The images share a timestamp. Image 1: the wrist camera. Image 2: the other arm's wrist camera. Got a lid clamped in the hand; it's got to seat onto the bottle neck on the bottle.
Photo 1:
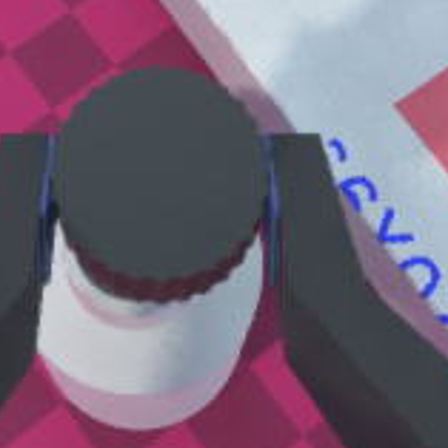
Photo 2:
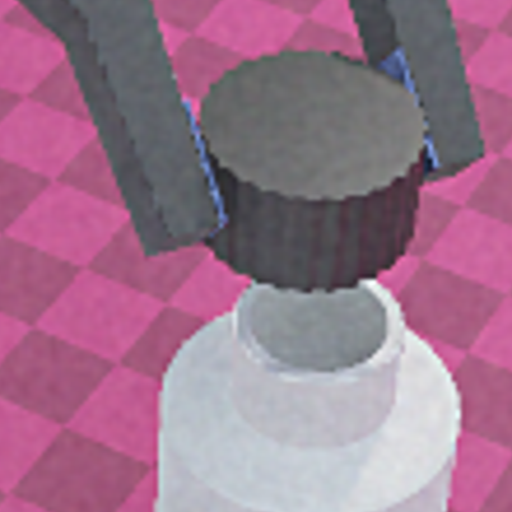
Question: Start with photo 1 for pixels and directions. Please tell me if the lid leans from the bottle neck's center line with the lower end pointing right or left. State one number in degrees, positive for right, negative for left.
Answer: 0
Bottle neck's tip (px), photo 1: (134, 238)
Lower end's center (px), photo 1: (159, 200)
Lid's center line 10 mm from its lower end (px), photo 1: (159, 178)
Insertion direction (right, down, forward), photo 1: [0.00, 0.46, 0.89]
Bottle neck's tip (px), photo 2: (319, 320)
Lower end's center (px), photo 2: (305, 214)
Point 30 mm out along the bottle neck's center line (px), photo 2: (337, 133)
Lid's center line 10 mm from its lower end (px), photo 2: (310, 149)
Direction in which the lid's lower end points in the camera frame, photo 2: [-0.10, 0.71, 0.70]
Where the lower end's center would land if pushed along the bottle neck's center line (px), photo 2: (294, 330)
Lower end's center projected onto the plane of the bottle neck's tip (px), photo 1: (159, 235)
